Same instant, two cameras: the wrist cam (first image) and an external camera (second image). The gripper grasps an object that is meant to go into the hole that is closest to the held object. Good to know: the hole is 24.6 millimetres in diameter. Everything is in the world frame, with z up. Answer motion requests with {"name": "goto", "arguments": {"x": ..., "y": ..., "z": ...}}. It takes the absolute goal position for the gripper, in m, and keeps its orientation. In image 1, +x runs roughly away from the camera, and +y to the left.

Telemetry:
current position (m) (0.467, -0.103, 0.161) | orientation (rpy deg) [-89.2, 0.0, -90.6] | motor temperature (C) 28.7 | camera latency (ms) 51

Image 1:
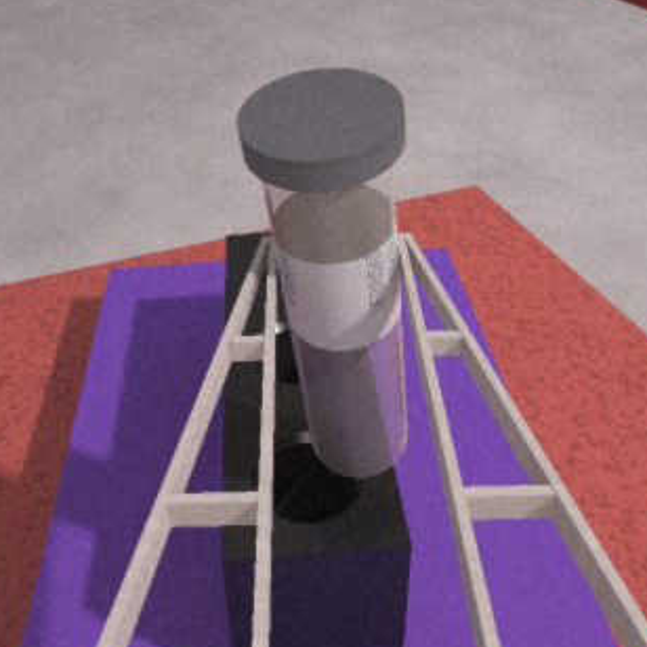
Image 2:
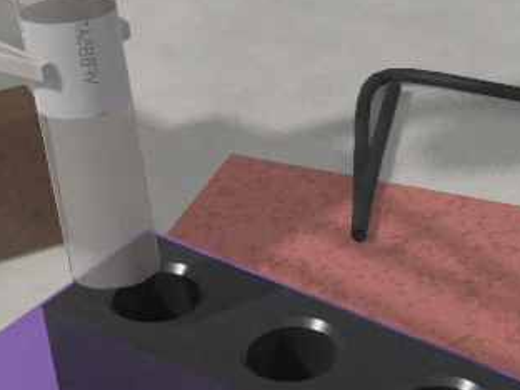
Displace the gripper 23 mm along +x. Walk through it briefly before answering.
Now at (0.467, -0.103, 0.161)
Move by (0.023, 0.000, 0.000)
x: 0.467 + 0.023 = 0.490
y: -0.103 + 0.000 = -0.103
z: 0.161 + 0.000 = 0.161
=> {"name": "goto", "arguments": {"x": 0.490, "y": -0.103, "z": 0.161}}
